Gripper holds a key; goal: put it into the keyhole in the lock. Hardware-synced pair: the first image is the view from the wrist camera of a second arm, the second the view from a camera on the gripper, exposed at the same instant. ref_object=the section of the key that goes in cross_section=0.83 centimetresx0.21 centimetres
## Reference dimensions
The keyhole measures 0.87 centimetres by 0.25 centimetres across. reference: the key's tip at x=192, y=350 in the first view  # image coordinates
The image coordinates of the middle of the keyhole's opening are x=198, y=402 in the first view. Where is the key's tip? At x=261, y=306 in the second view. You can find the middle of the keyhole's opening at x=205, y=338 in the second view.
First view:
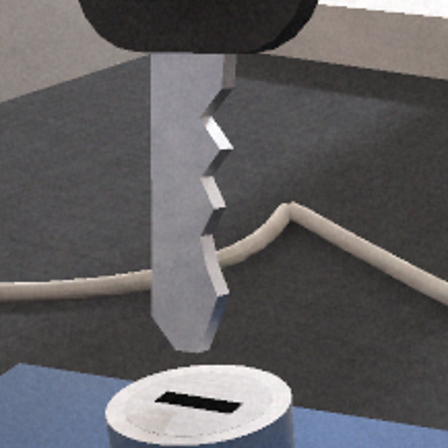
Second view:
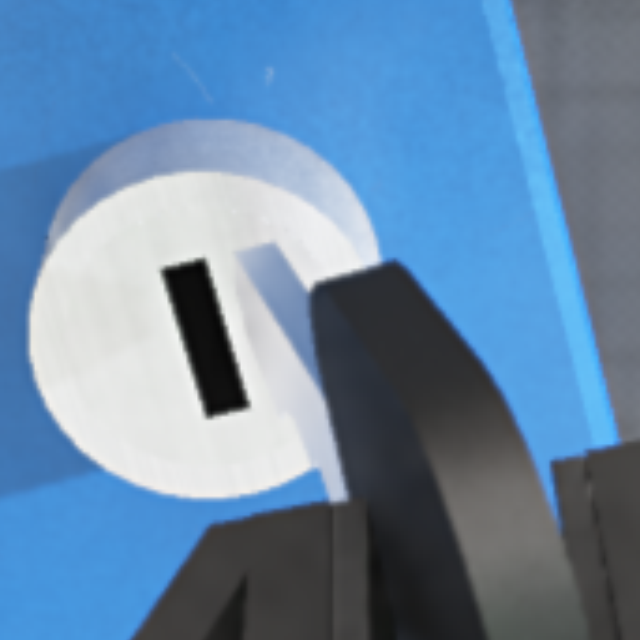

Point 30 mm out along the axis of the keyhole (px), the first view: x=164, y=88
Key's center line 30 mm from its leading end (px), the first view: x=194, y=26
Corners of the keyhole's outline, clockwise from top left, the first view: x=153, y=402, x=166, y=391, x=243, y=403, x=230, y=414
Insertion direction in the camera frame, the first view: [0.10, 0.88, 0.47]
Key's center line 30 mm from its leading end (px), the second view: x=405, y=541
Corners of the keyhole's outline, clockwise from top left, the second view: x=158, y=267, x=206, y=255, x=252, y=408, x=205, y=419
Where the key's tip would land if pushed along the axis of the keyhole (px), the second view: x=262, y=278
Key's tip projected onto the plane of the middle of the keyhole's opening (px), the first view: x=196, y=384
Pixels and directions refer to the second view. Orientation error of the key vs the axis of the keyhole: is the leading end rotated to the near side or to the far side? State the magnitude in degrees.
Far side, 5°
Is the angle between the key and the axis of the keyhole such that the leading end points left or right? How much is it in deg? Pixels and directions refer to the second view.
Left, 12°
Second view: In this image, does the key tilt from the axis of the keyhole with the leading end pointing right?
No
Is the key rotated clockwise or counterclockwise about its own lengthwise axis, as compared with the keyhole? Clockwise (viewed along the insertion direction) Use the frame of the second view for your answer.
Clockwise
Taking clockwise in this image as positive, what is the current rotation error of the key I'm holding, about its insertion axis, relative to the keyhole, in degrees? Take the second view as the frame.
+3°
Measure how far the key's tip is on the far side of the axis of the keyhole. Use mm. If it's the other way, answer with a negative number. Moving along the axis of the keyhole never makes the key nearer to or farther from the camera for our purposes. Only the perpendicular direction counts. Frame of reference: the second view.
-3.5
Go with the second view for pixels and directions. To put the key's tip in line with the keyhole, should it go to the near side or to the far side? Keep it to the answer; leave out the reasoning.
Far side
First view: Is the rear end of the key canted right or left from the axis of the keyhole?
Right
